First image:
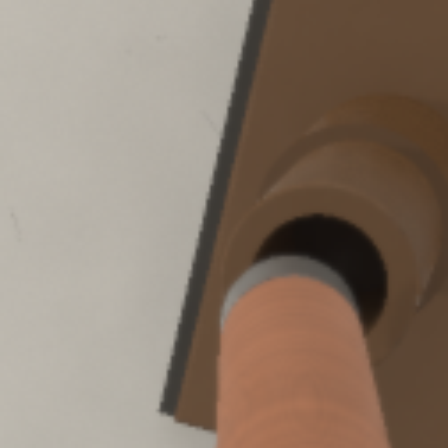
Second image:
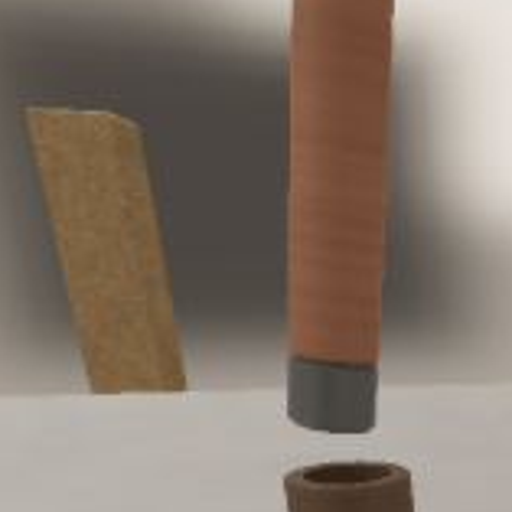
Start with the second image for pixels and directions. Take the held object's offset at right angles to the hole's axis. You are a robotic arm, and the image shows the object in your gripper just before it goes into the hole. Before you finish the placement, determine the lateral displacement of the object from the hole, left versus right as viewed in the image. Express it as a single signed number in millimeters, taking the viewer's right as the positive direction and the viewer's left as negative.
-2 mm
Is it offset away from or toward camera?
Toward
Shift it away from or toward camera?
Away
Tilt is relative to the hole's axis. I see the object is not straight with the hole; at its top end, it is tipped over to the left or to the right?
It is tipped to the right.
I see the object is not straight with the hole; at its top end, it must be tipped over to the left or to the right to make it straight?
It must be tipped to the left.
